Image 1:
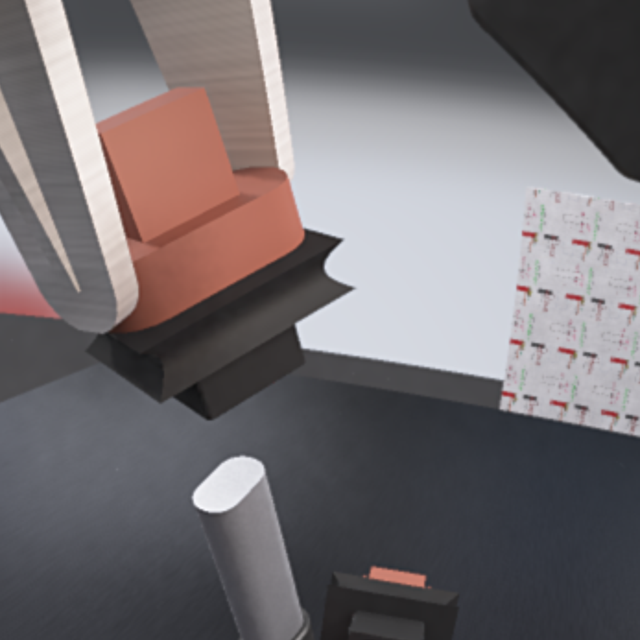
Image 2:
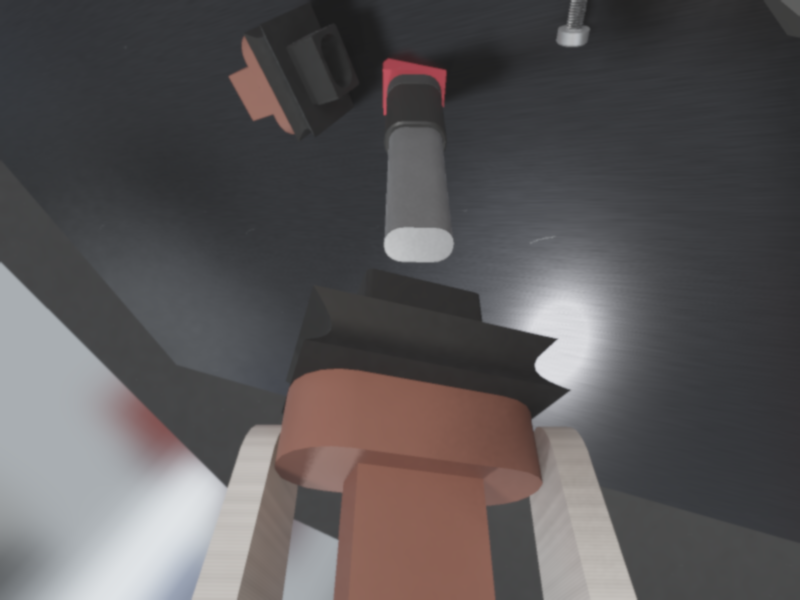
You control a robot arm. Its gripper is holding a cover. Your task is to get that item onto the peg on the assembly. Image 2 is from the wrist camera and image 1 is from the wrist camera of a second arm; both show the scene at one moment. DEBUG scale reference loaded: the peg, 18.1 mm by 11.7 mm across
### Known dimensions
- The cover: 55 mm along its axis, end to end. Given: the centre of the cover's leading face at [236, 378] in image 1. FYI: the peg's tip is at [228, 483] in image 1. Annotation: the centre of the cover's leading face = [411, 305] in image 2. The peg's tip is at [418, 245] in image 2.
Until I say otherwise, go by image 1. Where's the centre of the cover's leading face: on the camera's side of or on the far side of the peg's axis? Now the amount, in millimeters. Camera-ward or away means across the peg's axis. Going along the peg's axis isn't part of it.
camera's side, 4.8 mm
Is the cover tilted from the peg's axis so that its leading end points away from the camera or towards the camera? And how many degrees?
towards, 3.0°
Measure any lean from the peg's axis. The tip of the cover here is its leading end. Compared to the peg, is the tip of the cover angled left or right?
Right.
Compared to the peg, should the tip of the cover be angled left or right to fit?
Left.
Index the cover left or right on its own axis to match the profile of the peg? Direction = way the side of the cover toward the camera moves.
right
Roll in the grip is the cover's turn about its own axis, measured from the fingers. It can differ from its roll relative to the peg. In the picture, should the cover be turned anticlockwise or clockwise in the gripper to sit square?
anticlockwise
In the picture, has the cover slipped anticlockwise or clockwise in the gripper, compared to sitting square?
clockwise
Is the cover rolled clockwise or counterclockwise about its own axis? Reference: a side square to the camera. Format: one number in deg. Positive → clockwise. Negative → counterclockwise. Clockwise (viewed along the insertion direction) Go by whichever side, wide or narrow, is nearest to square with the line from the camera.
-24.3
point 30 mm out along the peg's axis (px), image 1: [194, 373]
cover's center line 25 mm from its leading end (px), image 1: [197, 265]
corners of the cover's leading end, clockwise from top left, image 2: [367, 265], [481, 292], [447, 337], [346, 317]
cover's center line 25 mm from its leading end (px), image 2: [412, 419]
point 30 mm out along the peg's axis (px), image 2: [421, 334]
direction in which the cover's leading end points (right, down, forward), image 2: [0.01, -0.78, 0.63]
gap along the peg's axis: 29.1 mm
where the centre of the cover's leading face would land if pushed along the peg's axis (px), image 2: [410, 218]
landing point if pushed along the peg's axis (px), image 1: [266, 487]
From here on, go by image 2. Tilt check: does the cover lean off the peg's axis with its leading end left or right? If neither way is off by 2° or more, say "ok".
ok
